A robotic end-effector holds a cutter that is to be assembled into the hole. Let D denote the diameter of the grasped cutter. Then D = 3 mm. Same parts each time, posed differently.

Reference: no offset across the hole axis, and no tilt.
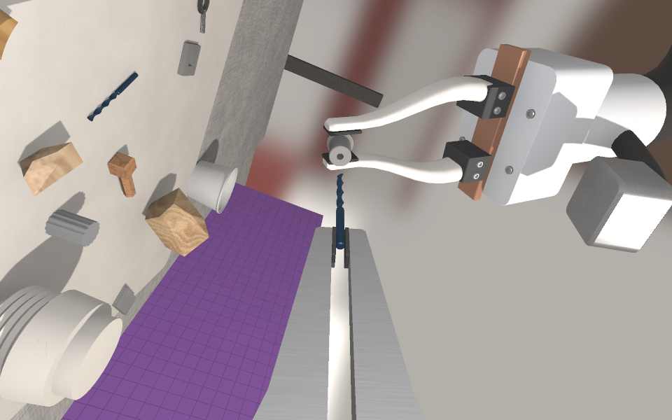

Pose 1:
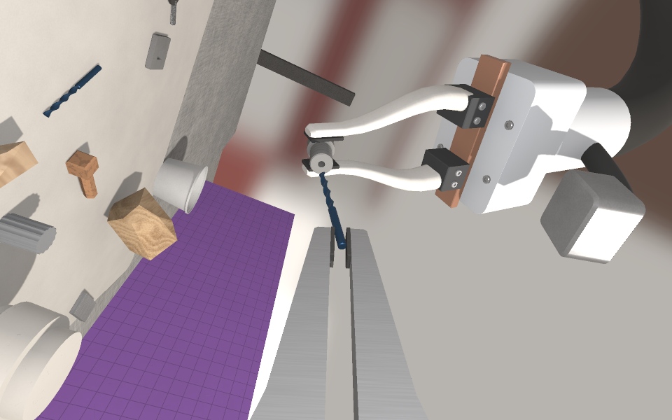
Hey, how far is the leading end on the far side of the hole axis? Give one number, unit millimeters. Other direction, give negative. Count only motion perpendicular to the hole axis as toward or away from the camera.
-1.6

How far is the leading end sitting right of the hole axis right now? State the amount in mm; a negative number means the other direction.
+0.1
